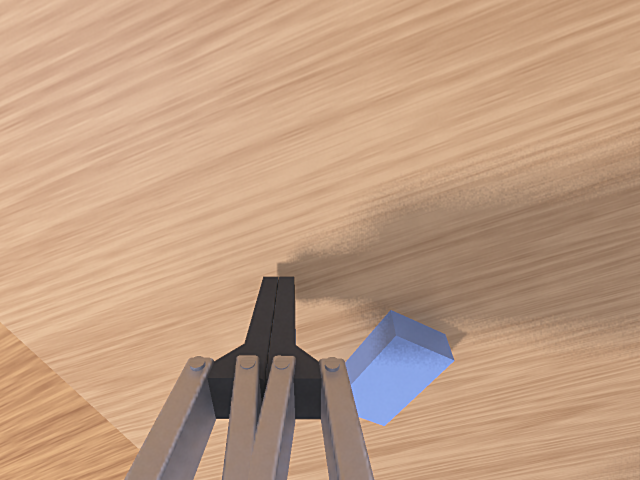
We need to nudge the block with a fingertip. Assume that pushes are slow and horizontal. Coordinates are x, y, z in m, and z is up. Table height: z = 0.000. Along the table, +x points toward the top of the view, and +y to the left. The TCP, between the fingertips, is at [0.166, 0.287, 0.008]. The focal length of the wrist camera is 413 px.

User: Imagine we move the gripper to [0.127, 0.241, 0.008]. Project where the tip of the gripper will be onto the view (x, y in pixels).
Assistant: [385, 361]

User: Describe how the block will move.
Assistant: It slides, and turns clockwise by about 10° (seen from above).

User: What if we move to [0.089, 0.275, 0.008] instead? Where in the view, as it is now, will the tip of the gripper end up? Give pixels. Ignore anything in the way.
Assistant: [311, 412]
